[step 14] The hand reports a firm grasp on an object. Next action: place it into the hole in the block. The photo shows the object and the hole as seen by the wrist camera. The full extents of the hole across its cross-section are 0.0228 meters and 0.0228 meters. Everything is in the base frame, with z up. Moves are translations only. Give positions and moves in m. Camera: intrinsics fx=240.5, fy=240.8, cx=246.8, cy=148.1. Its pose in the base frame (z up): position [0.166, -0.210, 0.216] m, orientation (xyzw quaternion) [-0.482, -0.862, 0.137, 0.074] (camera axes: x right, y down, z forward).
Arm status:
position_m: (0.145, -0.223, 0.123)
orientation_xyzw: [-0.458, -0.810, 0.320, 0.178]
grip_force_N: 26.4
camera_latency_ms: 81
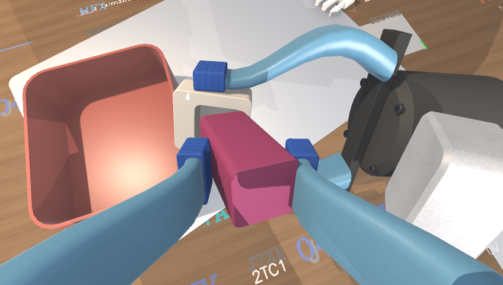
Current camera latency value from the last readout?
81 ms
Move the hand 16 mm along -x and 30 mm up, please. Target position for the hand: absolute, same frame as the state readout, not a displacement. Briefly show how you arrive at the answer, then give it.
Now at (0.145, -0.223, 0.123)
Move by (-0.016, 0.000, 0.030)
x: 0.145 - 0.016 = 0.129
y: -0.223 + 0.000 = -0.223
z: 0.123 + 0.030 = 0.153
Answer: (0.129, -0.223, 0.153)
